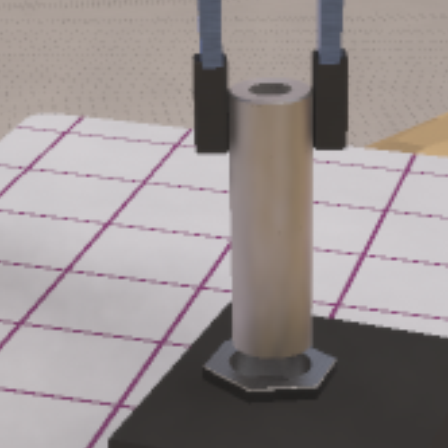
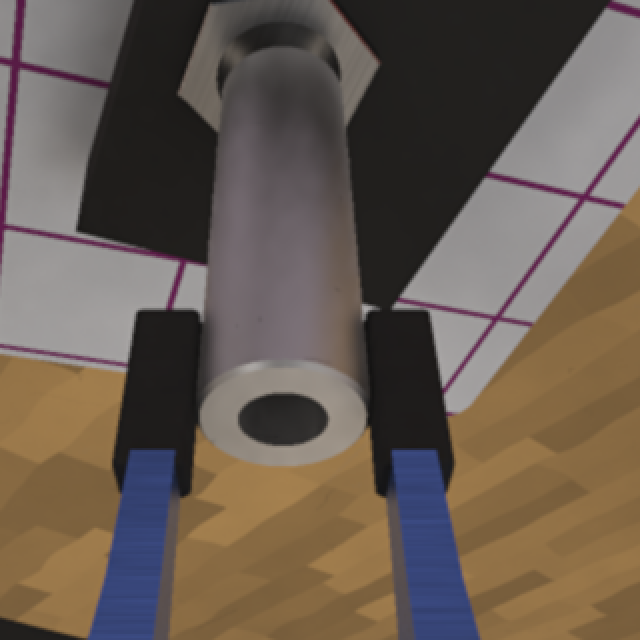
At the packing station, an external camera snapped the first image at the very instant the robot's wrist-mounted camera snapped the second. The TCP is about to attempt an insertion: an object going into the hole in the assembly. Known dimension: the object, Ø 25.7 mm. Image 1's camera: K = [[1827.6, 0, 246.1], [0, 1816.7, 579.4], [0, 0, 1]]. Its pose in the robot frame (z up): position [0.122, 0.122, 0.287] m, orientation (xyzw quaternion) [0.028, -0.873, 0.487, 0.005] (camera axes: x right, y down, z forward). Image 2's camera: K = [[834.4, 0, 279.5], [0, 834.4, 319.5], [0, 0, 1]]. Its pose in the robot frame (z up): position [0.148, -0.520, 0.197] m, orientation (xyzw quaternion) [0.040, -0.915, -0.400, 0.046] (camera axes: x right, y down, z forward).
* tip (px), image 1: (272, 341)
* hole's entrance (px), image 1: (270, 362)
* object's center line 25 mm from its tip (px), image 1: (271, 269)
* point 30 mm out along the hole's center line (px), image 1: (274, 276)
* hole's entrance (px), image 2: (278, 80)
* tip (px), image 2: (282, 102)
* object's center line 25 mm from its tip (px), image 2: (282, 174)
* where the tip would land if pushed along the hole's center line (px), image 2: (280, 82)
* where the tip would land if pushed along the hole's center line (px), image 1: (271, 363)
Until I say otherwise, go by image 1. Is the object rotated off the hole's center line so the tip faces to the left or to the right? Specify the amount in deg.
3.0 degrees right
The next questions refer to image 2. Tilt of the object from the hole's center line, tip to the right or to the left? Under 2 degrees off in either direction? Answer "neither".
right
